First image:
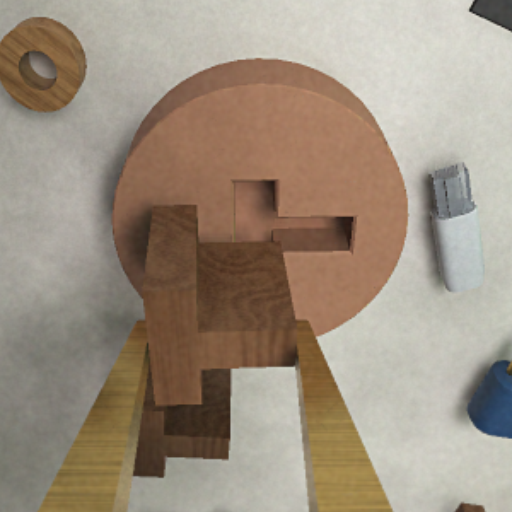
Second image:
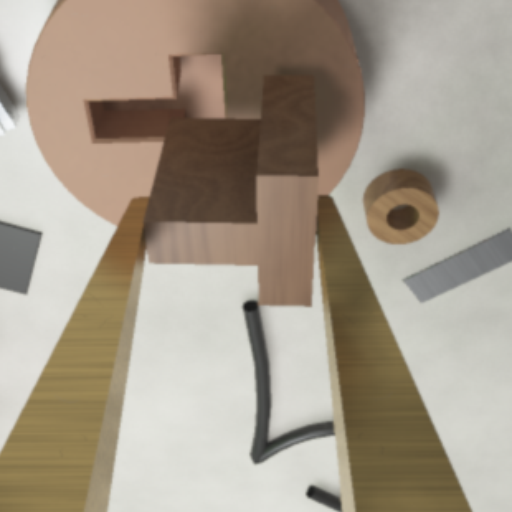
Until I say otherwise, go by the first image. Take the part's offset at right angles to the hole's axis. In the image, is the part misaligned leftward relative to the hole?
Yes
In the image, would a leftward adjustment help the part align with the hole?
No
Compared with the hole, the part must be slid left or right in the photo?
Right
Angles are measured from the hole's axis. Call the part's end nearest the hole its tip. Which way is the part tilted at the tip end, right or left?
Left
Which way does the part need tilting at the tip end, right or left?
Right
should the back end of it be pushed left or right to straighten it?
left
